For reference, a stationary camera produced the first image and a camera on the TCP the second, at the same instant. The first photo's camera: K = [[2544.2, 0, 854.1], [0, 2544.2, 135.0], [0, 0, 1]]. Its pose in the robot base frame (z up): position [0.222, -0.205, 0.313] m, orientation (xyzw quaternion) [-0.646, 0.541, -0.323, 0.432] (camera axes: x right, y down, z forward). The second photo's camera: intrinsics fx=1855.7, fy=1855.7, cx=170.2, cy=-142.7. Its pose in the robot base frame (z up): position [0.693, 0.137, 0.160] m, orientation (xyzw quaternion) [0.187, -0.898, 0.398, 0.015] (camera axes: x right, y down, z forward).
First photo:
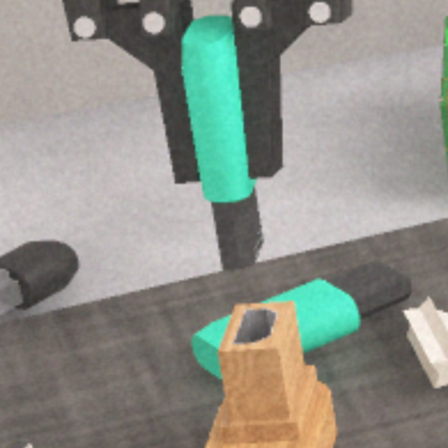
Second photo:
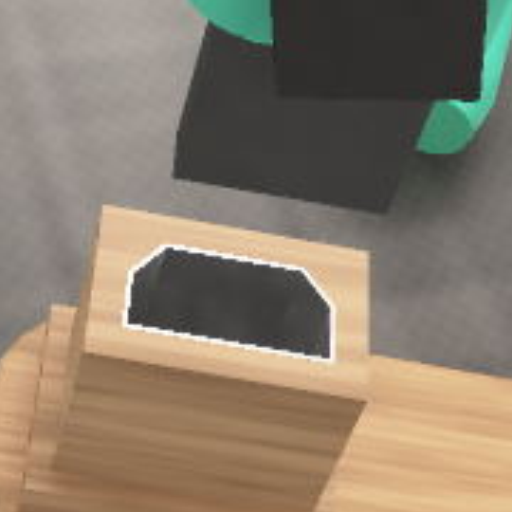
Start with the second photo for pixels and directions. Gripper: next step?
It's lined up and straight, so guide it straight in.
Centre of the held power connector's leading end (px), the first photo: [244, 254]
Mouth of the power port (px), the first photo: [256, 325]
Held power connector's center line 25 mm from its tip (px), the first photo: [228, 154]
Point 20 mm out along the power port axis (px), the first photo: [243, 248]
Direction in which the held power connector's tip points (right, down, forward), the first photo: [0.05, 0.91, 0.41]
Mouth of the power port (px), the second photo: [231, 299]
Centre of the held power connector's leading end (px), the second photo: [280, 159]
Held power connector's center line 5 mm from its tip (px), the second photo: [295, 116]
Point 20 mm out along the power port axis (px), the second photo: [286, 147]
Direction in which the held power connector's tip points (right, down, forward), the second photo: [-0.17, 0.71, 0.68]
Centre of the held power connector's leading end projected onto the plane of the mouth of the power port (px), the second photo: [230, 299]
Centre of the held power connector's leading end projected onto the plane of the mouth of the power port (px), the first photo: [256, 325]
